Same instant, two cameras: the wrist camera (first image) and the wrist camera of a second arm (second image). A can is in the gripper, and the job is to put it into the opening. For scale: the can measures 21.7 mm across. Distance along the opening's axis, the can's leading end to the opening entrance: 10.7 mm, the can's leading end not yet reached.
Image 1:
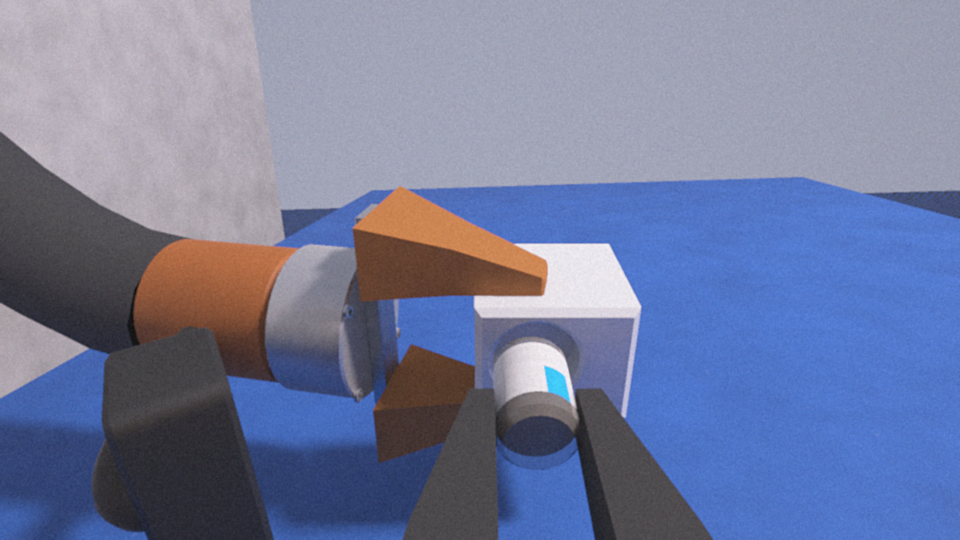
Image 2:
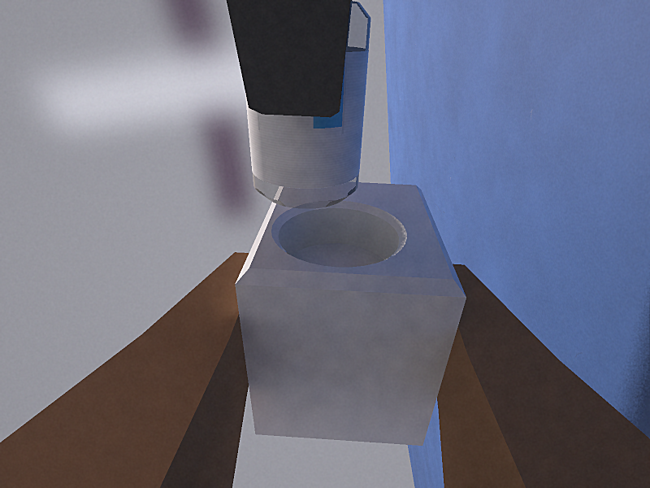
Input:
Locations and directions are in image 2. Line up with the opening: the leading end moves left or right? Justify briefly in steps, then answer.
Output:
Leading end at (306, 190), opening at (339, 228)
Gap along the axis ≈ 10.7 mm
Pushed straight in, it lands at (306, 234)
Its miss has a component of 32.4 px left
Scale that way ≈ 4.33 px/mm
Offset = 32.4 / 4.33 = 7.5 mm
Answer: right

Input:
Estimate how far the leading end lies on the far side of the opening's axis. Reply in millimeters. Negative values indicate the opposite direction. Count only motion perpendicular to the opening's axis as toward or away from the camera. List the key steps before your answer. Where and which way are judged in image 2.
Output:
Image 2: leading end at (306, 190), opening at (339, 228)
Image 1: leading end at (529, 363), opening at (536, 362)
Let g be the gap along the axis, d the offset away from image 2's camera, and s the offset to the right in image 2
s ≈ -7.5 mm
In image 2 it looks 7.7 mm out along the axis: 0.88 g + 0.48 d + 0.02 s = 7.7
In image 1 it looks -2.2 mm across the axis (right is positive): 0.99 d - 0.1 s = -2.2
Solving: g = 10.5 mm, d = -3.0 mm
Answer: -3.0
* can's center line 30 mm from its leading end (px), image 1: (537, 434)
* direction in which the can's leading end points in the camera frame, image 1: [0.00, -0.43, 0.90]
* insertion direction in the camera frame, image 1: [0.00, -0.43, 0.90]
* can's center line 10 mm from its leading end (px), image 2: (306, 143)
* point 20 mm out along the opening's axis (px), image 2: (343, 143)
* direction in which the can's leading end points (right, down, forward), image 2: [-0.03, 0.85, 0.52]
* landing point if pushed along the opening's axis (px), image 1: (526, 343)
